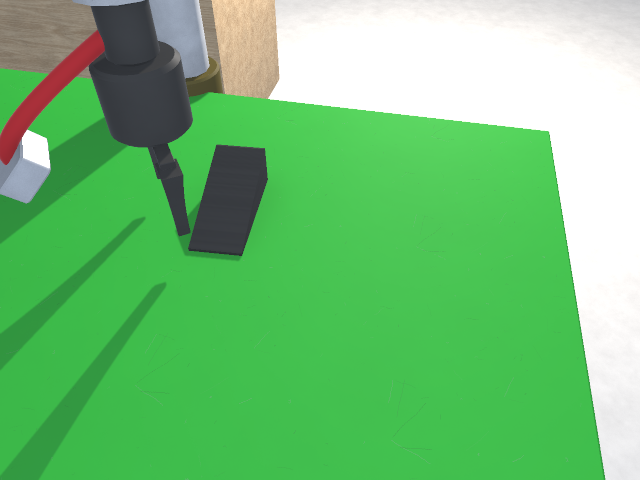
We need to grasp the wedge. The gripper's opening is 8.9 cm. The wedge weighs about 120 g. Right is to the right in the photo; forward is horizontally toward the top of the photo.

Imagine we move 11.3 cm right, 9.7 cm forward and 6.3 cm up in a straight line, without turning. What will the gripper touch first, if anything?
Nothing
